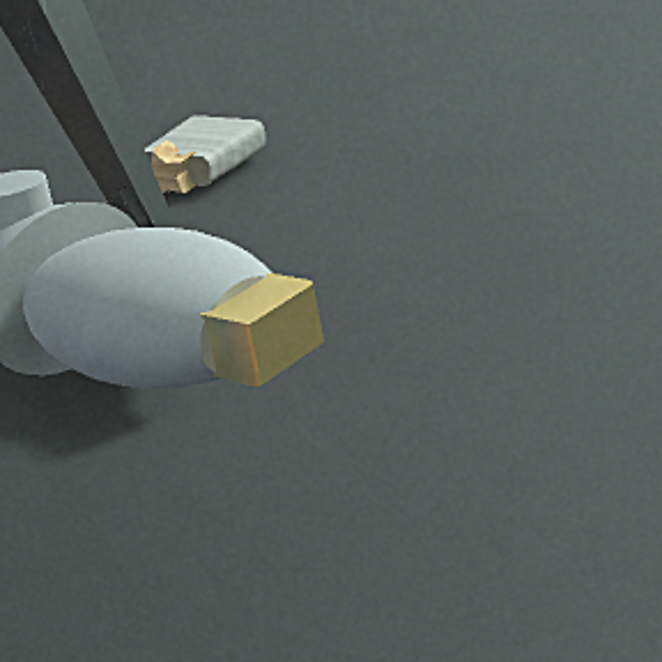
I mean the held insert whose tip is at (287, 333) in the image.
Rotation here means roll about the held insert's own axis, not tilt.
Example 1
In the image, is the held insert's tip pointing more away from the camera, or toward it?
toward
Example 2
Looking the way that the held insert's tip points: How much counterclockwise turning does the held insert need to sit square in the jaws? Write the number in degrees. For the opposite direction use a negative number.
4.9
